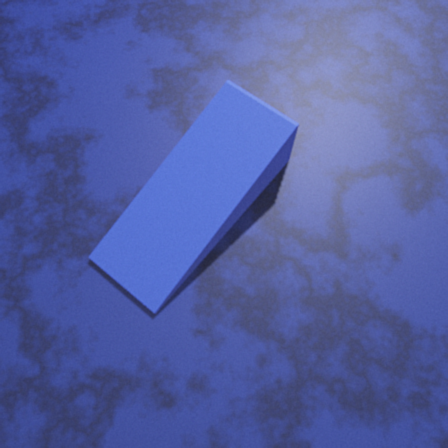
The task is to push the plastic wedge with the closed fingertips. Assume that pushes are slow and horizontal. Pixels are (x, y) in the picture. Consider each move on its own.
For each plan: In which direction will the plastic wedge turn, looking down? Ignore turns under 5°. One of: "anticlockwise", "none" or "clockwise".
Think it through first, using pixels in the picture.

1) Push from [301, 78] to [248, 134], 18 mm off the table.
Center of mass: [213, 176]
Looking along the push, its line passes 1 mm left of the center of mass.
That leaves almost no lever to turn it.
Answer: none

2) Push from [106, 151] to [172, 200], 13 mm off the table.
Center of mass: [213, 176]
Looking along the push, its line passes 26 mm right of the center of mass.
Pushing on the right turns it counterclockwise.
Answer: anticlockwise

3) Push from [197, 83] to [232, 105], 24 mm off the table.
Center of mass: [213, 176]
Looking along the push, its line passes 38 mm left of the center of mass.
Pushing on the left turns it clockwise.
Answer: clockwise
